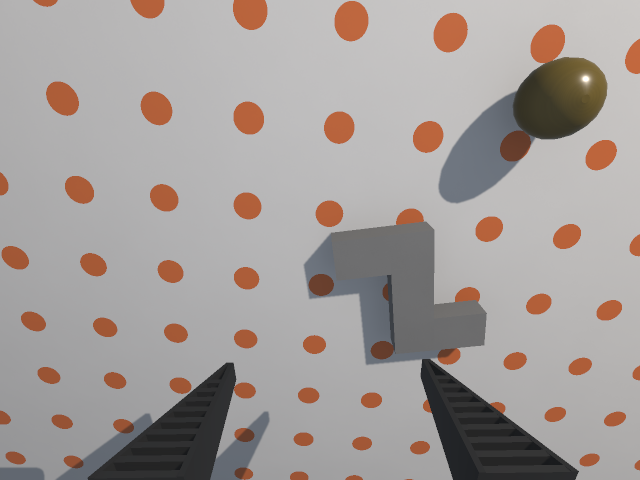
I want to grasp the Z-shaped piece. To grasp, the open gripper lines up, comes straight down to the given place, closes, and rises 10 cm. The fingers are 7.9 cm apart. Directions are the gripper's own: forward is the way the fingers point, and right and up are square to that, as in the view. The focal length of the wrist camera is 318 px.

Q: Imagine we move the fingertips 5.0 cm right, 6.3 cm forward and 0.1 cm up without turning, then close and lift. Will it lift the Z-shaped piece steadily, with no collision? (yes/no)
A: yes

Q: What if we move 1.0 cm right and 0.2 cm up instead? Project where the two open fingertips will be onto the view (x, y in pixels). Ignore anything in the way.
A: [257, 366] and [445, 363]

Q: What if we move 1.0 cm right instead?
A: [258, 370] and [445, 367]

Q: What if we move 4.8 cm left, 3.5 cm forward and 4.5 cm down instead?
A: [178, 387] and [313, 385]

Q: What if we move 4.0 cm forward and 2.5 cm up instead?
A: [248, 275] and [402, 271]

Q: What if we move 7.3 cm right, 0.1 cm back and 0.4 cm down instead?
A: [405, 377] and [594, 373]

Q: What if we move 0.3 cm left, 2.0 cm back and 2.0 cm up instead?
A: [205, 369] and [436, 365]

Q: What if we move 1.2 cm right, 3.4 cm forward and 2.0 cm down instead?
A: [277, 351] and [422, 349]

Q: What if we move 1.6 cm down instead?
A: [239, 399] and [417, 396]
